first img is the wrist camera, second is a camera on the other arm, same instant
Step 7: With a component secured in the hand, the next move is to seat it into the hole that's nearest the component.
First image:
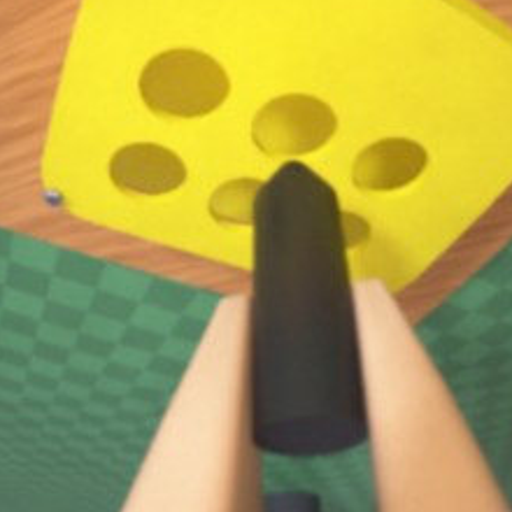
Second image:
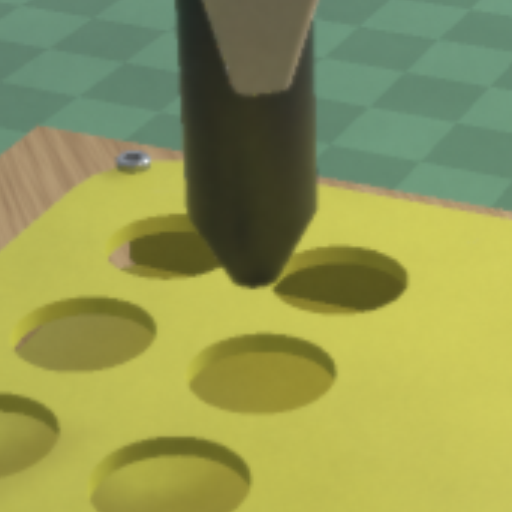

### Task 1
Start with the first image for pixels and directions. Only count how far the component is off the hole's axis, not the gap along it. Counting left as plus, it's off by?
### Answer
1.1 mm
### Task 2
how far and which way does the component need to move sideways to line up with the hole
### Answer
1.1 mm right
